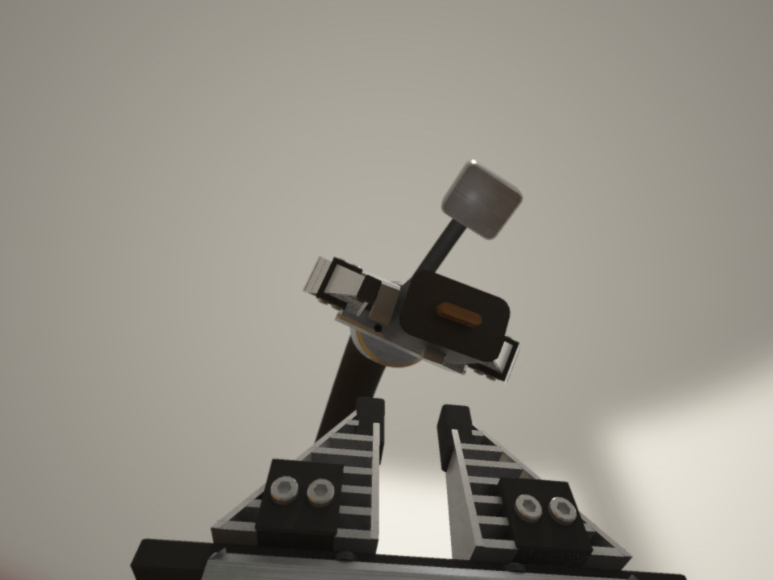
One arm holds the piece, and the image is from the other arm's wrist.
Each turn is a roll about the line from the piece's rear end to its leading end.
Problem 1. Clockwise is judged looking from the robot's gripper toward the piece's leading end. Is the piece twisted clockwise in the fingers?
Yes
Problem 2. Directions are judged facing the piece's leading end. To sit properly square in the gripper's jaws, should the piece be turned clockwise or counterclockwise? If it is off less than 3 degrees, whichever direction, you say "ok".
Clockwise
